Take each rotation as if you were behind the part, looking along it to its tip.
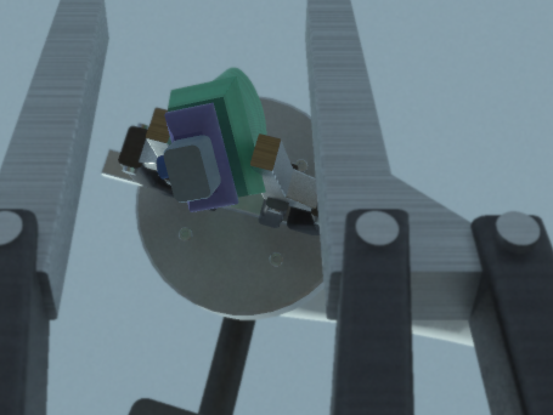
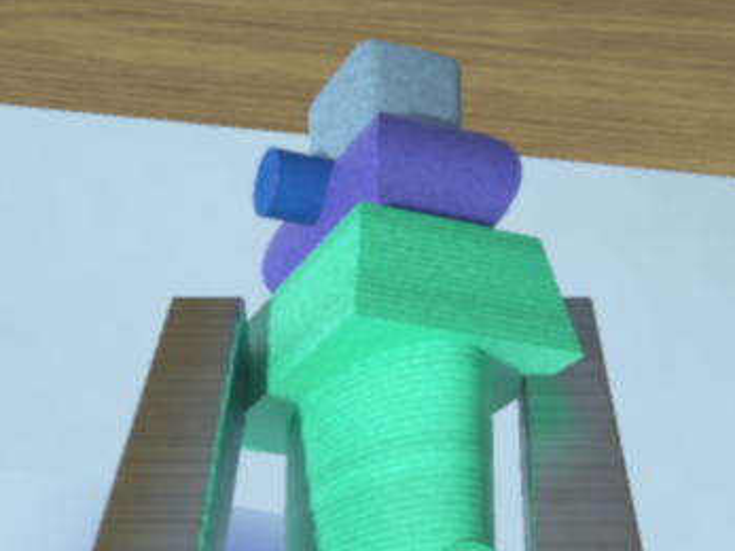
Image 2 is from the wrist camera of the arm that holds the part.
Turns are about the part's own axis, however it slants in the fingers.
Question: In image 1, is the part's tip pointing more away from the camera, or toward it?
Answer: Toward
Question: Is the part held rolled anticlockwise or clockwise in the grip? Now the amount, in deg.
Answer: Clockwise, 26 degrees
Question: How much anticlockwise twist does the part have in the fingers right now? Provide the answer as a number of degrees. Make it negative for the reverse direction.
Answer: -26
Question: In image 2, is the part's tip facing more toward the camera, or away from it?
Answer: Away
